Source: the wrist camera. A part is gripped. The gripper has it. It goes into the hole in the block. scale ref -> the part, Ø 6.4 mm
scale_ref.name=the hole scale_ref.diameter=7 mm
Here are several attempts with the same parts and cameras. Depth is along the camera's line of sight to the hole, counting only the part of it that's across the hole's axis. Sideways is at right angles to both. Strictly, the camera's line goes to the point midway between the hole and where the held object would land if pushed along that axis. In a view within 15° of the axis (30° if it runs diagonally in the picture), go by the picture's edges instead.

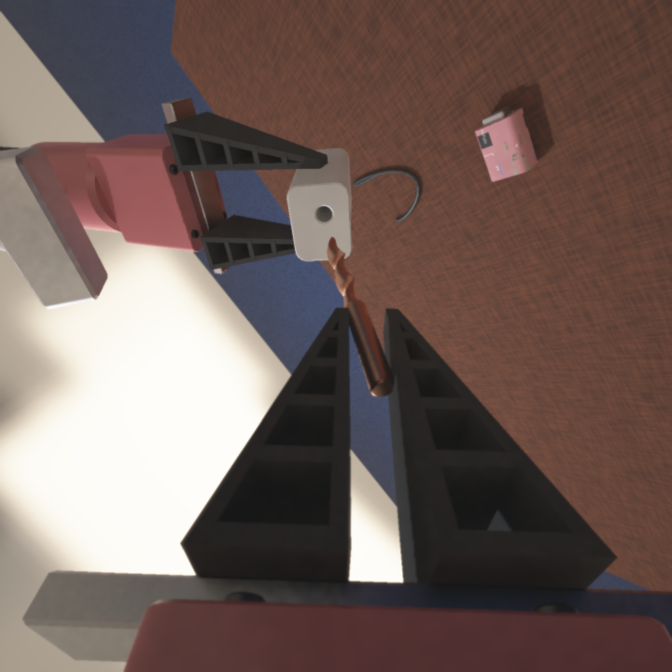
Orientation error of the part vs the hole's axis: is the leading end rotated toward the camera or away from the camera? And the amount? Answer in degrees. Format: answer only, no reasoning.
Toward, 0.9 degrees
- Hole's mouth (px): (324, 214)
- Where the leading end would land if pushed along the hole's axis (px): (334, 217)

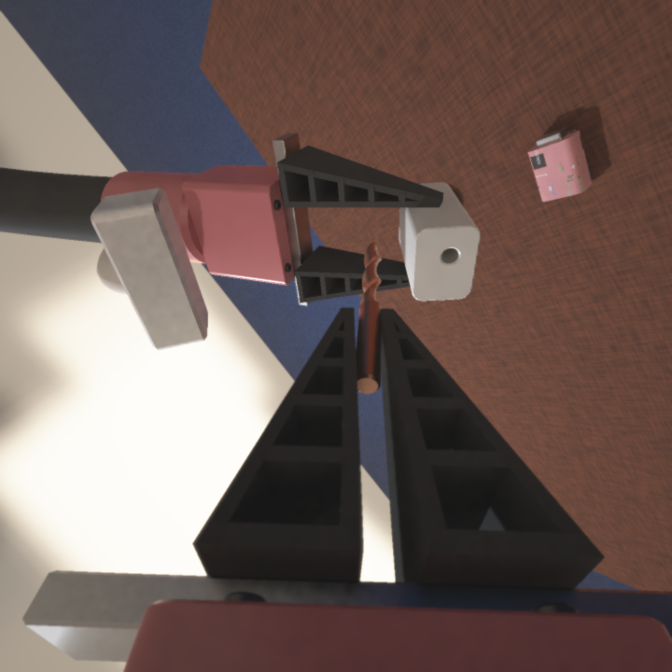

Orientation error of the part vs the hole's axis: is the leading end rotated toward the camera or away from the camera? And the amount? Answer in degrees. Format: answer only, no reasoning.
Away, 1.5 degrees
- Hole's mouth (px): (450, 256)
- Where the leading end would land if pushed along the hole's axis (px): (371, 236)

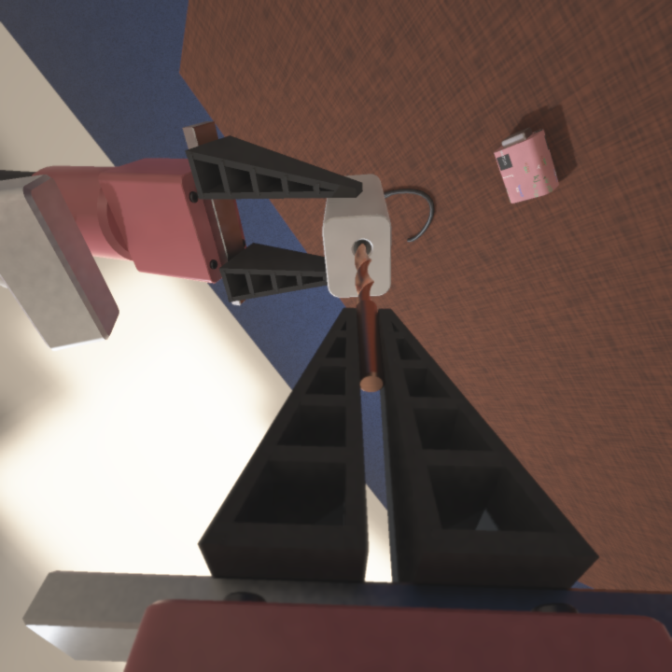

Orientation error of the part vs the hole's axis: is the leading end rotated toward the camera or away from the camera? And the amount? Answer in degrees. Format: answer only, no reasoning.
0.0 degrees
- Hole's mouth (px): (362, 248)
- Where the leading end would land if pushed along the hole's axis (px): (362, 248)

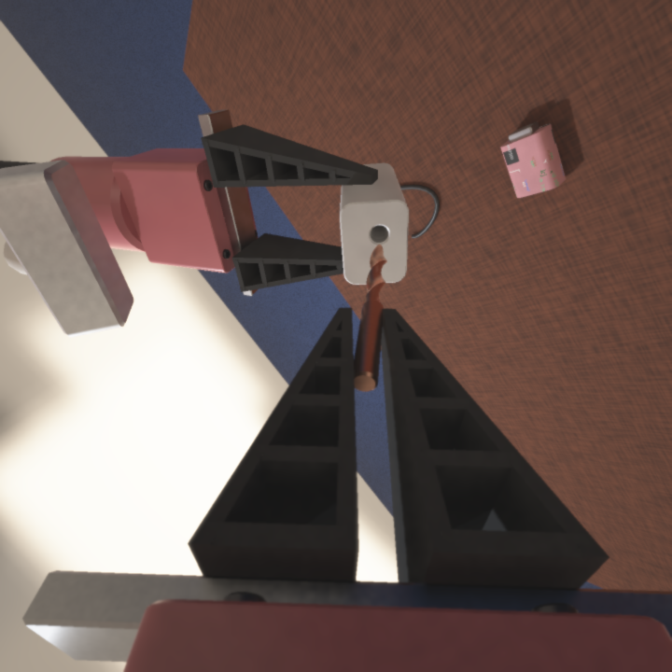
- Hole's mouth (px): (379, 234)
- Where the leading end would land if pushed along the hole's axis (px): (378, 245)

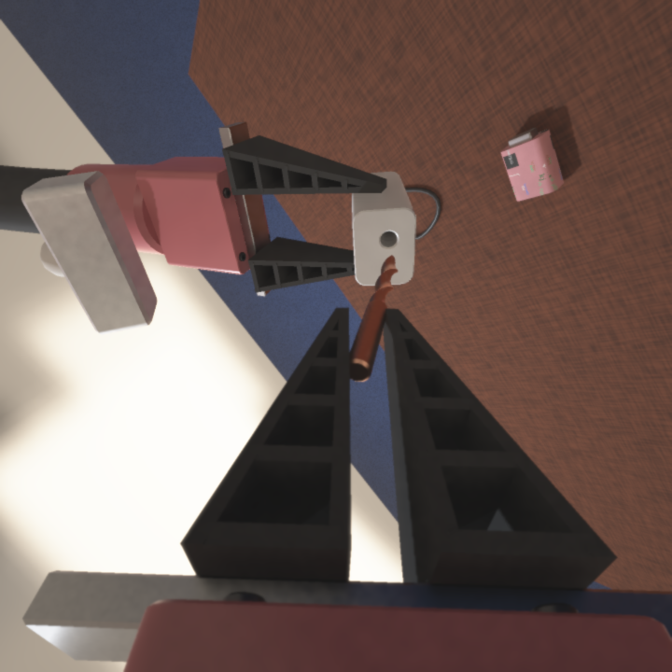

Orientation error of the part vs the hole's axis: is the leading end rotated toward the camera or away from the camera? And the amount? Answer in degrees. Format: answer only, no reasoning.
Away, 8.6 degrees
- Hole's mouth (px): (388, 239)
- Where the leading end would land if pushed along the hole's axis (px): (388, 244)

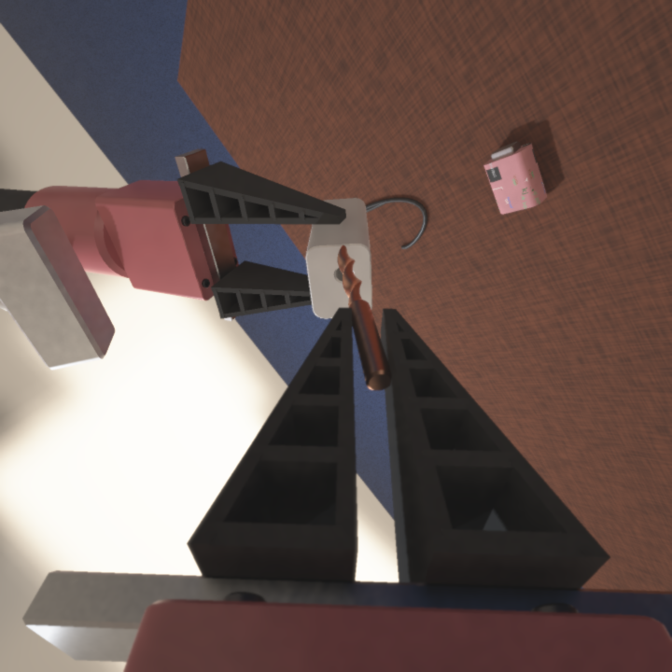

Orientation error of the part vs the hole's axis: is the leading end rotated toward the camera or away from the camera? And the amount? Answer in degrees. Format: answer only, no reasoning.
Away, 0.7 degrees
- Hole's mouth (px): (344, 274)
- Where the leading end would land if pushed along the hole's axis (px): (343, 248)

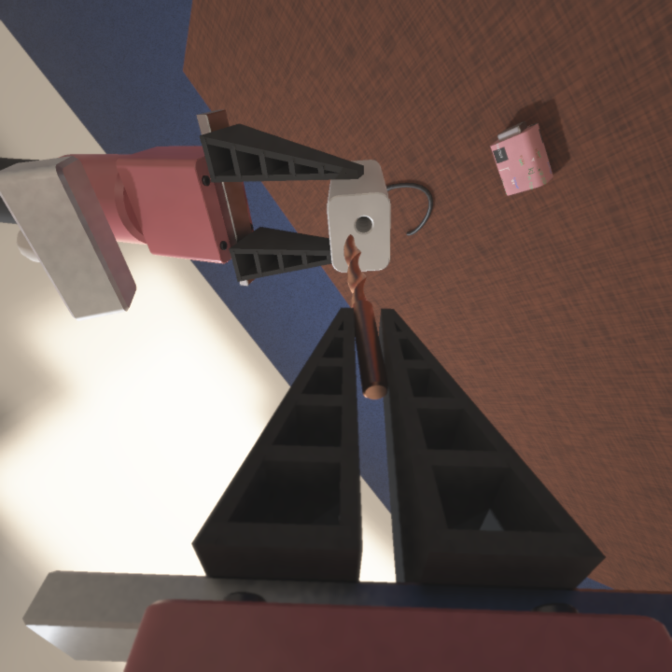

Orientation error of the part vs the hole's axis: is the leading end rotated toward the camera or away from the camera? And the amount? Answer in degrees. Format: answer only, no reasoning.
Toward, 5.7 degrees
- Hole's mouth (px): (363, 225)
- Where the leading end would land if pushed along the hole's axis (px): (350, 222)

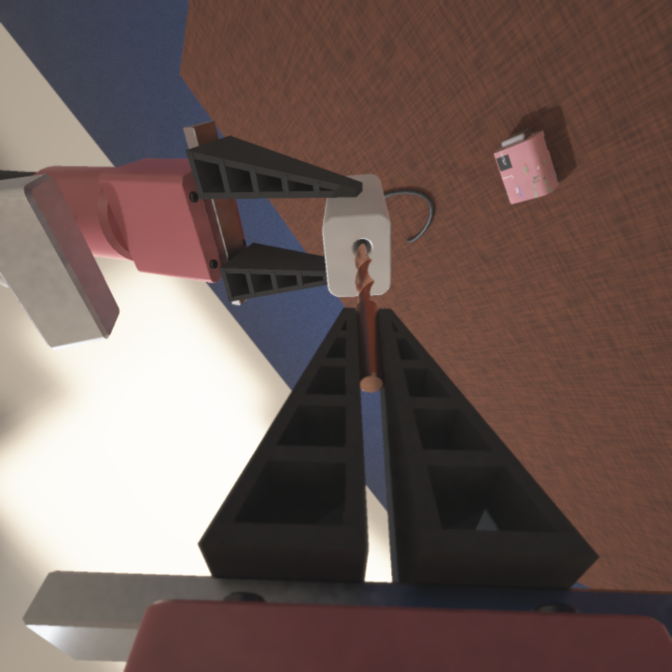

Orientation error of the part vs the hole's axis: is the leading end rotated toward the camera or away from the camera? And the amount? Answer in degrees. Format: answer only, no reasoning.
Toward, 0.2 degrees
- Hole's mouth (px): (362, 248)
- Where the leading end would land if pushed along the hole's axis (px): (362, 248)
